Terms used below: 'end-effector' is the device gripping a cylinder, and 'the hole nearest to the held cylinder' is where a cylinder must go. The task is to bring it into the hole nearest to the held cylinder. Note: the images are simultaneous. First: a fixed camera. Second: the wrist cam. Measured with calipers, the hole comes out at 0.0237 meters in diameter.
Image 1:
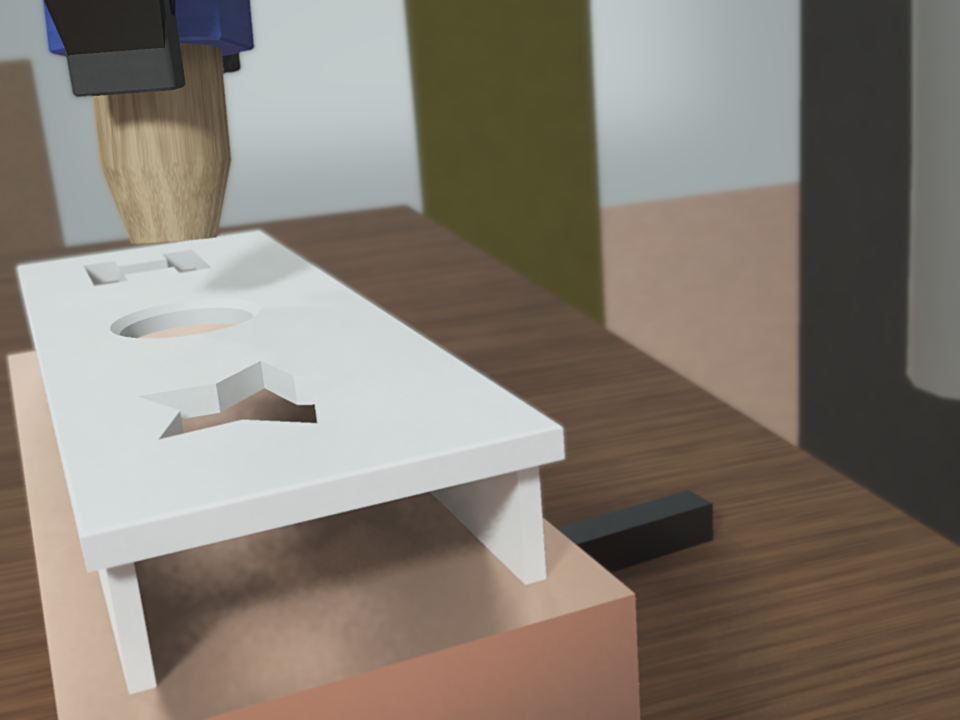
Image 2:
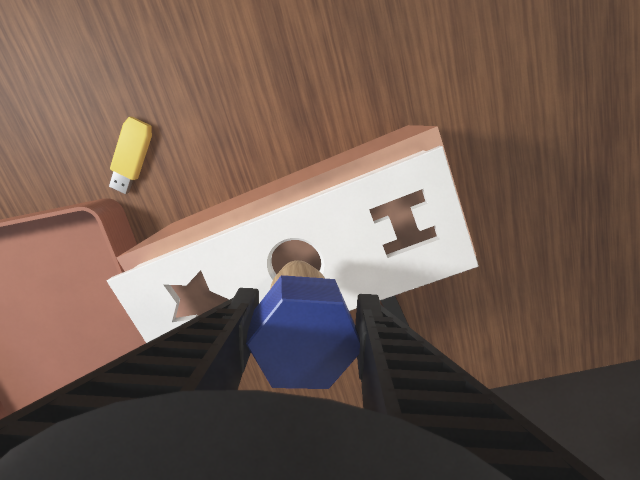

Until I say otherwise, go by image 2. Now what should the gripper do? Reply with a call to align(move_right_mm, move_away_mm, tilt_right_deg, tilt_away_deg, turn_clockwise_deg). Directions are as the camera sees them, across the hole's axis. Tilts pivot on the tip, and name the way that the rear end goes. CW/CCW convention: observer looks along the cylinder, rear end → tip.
align(-2.0, 1.0, -9, 2, 0)
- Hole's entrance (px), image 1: (186, 317)
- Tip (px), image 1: (174, 240)
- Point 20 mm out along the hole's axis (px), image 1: (169, 207)
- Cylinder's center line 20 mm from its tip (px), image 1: (162, 126)
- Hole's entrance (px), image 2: (295, 265)
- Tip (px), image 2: (297, 276)
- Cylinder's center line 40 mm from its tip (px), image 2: (304, 330)
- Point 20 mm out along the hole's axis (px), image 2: (290, 284)
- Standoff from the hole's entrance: 14 mm
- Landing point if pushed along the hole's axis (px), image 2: (300, 264)
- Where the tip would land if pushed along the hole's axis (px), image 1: (186, 314)
